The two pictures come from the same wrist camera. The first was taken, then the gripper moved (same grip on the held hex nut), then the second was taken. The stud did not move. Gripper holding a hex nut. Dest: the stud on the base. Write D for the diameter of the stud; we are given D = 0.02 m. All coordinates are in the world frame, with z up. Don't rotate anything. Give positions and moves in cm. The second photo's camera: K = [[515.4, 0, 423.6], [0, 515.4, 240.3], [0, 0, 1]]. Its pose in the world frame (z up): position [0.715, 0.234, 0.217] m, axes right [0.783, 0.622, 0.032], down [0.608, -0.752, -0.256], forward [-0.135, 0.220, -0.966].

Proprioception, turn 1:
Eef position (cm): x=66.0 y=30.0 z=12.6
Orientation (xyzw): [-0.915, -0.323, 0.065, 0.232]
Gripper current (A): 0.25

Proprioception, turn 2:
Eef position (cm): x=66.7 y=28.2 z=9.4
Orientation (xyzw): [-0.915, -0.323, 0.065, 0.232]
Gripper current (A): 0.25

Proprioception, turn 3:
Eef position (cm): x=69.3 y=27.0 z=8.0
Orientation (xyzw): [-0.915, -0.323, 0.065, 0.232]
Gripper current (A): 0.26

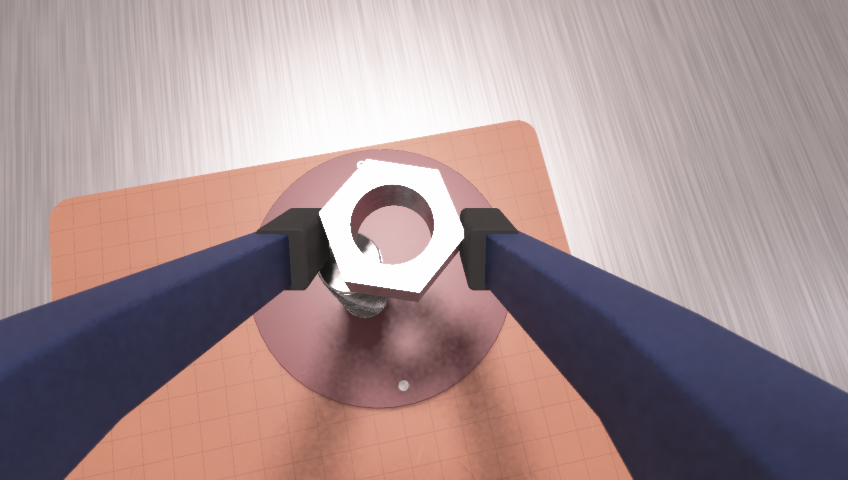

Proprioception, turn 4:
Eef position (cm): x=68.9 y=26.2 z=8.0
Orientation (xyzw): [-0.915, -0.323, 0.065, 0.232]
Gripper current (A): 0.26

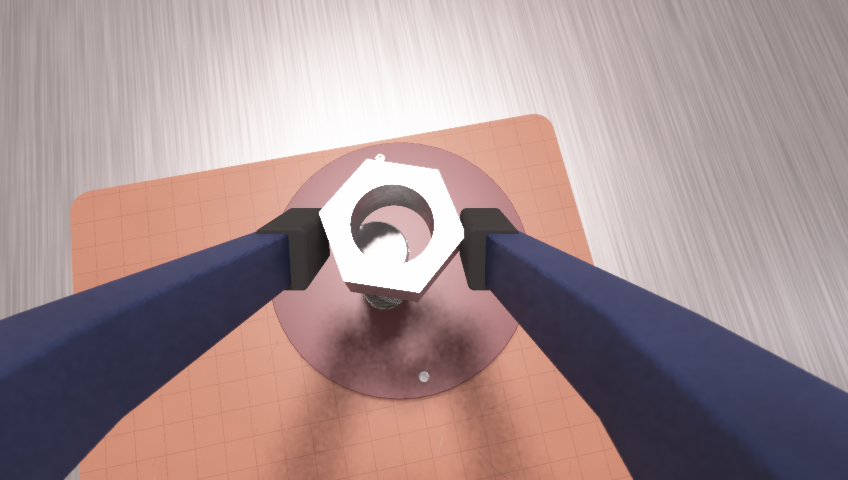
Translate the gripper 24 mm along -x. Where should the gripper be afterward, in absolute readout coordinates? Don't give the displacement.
x=66.5 y=26.2 z=8.0
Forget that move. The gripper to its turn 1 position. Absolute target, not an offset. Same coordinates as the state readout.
x=66.0 y=30.0 z=12.6
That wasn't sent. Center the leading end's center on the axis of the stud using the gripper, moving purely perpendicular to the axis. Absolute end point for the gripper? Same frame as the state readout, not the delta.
x=68.5 y=25.8 z=8.0
